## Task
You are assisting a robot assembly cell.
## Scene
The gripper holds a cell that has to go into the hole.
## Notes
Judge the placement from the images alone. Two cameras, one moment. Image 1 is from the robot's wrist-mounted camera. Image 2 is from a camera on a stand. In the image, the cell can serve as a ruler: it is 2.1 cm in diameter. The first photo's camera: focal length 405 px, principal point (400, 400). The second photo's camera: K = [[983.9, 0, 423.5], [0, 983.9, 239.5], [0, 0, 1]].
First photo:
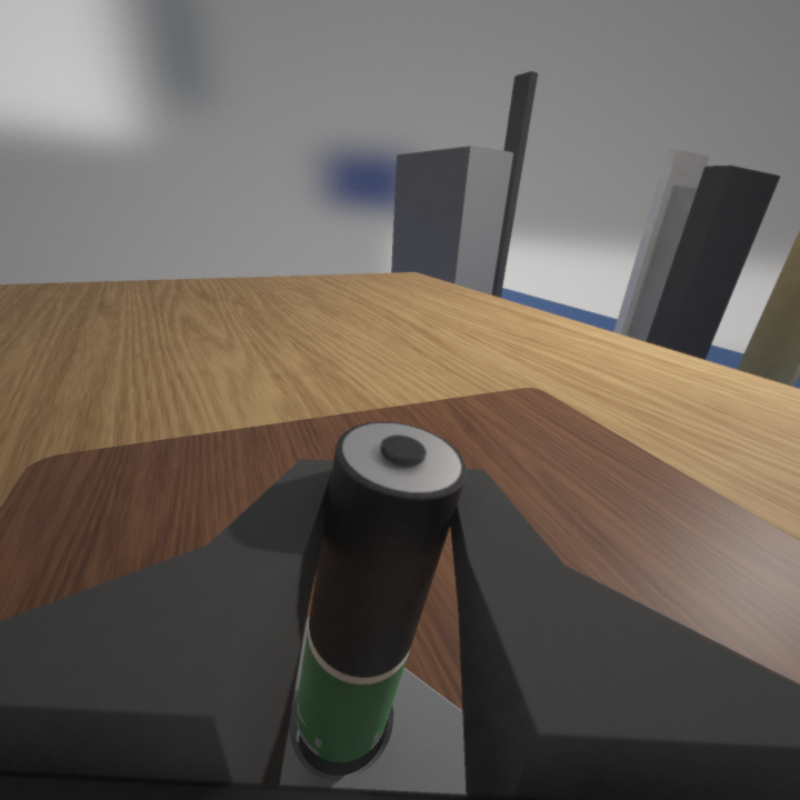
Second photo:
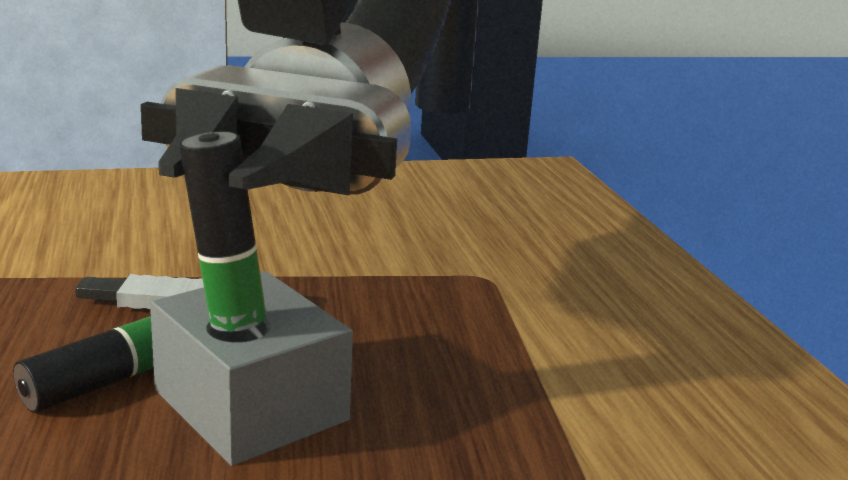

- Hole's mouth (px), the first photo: (342, 714)
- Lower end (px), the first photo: (342, 706)
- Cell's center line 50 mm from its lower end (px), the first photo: (380, 546)
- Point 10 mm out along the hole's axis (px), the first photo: (342, 689)
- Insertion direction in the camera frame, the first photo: [-0.06, 0.90, 0.44]
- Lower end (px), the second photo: (238, 319)
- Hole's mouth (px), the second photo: (238, 326)
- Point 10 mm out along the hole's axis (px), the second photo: (238, 303)
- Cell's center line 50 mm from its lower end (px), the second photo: (218, 193)
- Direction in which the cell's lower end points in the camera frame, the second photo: [0.08, 0.93, 0.37]
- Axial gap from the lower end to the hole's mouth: 3.2 mm
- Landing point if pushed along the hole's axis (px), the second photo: (238, 326)
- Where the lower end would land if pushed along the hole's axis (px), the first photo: (342, 714)
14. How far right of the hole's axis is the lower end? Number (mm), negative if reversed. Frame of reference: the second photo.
0.0
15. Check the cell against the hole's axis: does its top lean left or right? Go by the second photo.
Left
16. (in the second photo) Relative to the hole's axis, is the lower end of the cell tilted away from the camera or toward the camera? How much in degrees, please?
Toward, 2.9 degrees
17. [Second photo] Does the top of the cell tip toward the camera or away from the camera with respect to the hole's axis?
Away
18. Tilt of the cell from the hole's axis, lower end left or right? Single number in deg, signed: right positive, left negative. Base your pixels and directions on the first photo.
-7.9
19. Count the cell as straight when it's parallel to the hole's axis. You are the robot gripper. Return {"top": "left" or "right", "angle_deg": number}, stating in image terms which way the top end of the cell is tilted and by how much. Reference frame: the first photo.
{"top": "right", "angle_deg": 7.9}
